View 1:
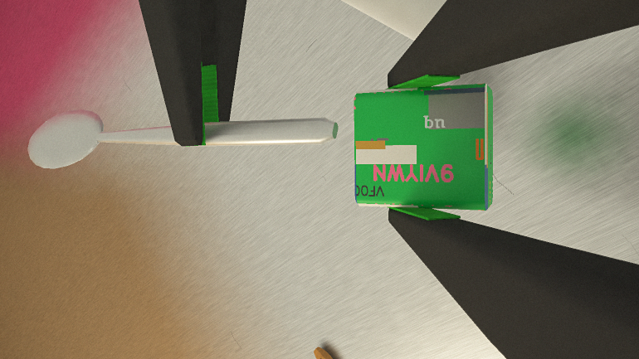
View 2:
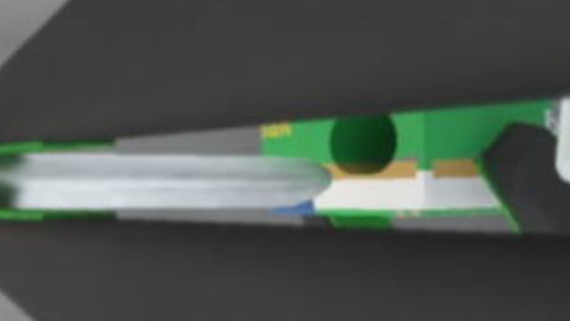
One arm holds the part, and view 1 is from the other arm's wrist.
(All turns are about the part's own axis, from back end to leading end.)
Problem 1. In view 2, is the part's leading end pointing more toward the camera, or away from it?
Away
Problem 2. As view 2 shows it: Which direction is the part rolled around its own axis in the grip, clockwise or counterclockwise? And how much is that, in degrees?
28° counterclockwise
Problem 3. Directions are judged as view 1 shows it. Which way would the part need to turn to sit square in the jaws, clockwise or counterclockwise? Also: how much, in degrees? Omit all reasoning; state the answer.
28° counterclockwise
